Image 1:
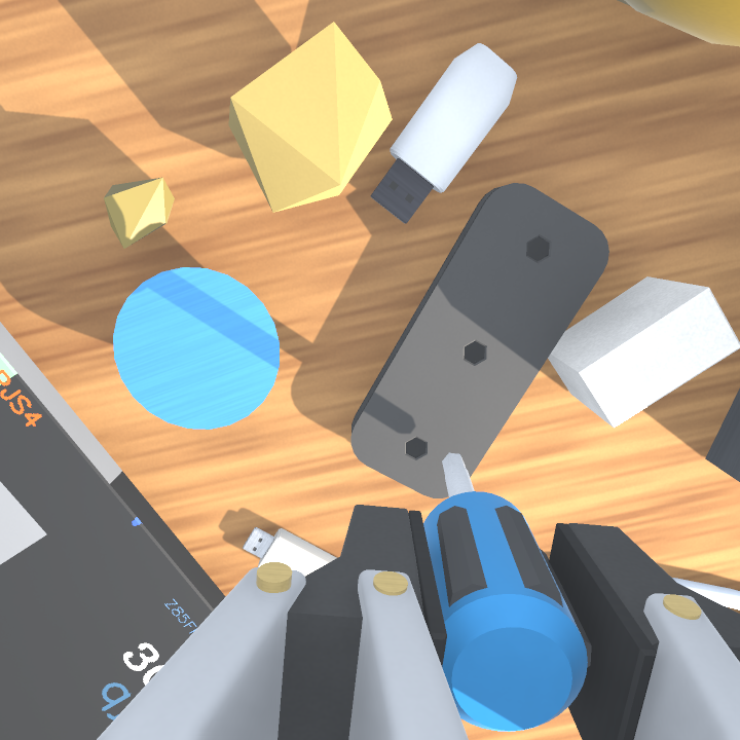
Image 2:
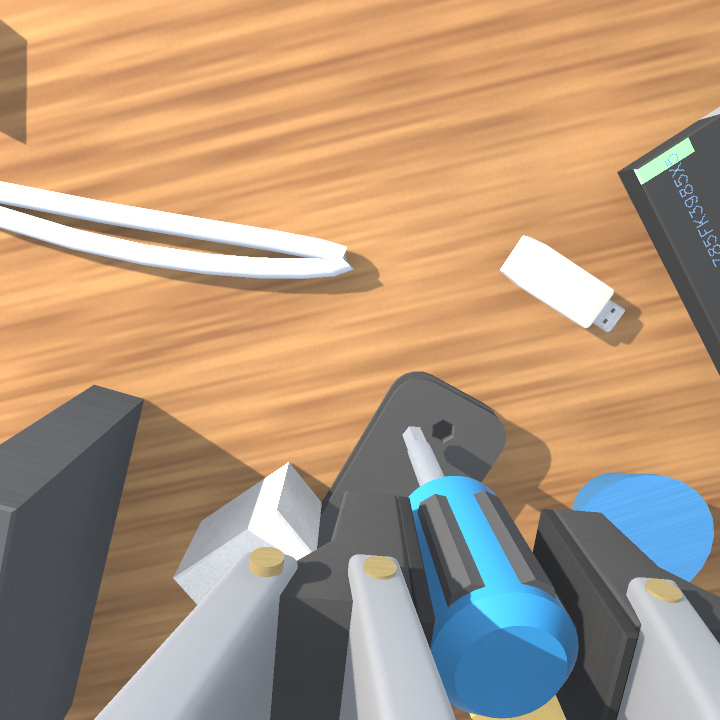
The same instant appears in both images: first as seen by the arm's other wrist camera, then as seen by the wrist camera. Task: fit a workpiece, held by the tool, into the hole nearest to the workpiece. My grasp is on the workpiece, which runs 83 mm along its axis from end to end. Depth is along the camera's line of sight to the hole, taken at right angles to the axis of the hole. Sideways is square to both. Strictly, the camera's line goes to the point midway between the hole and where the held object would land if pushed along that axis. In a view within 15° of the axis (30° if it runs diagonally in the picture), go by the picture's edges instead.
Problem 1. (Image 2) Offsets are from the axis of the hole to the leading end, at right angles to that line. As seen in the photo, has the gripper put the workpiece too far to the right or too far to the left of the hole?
It has put it too far to the left.
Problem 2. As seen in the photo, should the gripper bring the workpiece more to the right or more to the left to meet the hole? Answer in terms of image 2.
It should bring it more to the right.
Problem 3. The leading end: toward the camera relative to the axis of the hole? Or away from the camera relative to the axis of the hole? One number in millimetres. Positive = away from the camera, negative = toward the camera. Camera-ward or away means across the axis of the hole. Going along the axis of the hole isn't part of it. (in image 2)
-4.8
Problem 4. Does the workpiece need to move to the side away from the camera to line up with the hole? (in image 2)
Yes
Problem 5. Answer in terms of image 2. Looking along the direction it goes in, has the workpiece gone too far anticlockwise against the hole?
Yes
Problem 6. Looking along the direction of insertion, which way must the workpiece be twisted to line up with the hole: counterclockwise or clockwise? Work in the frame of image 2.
clockwise
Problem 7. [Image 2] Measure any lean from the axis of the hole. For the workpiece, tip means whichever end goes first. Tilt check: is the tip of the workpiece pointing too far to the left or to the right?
left
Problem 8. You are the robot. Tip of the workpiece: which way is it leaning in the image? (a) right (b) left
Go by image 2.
b
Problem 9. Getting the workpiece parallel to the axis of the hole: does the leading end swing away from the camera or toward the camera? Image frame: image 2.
Away
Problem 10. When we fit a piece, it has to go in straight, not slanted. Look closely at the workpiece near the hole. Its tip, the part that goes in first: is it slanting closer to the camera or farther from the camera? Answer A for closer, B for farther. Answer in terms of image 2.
A
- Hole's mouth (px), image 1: [416, 448]
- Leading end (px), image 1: [453, 462]
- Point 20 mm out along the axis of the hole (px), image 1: [423, 477]
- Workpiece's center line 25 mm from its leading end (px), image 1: [463, 500]
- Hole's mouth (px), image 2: [443, 431]
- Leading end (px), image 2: [413, 435]
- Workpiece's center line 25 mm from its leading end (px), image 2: [430, 477]
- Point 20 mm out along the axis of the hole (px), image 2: [455, 459]
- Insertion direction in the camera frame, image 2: [-0.02, -0.24, 0.97]
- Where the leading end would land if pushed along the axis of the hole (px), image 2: [410, 426]
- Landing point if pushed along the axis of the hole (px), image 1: [449, 453]
